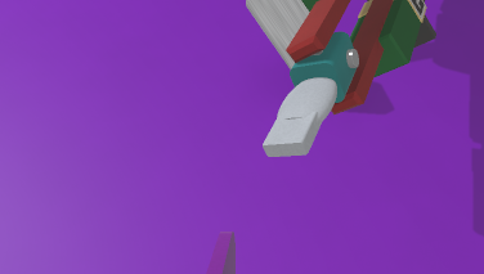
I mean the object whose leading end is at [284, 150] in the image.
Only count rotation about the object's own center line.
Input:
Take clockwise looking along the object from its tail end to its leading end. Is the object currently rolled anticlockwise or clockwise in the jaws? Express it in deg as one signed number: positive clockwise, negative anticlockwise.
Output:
-16
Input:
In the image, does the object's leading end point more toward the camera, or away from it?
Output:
toward
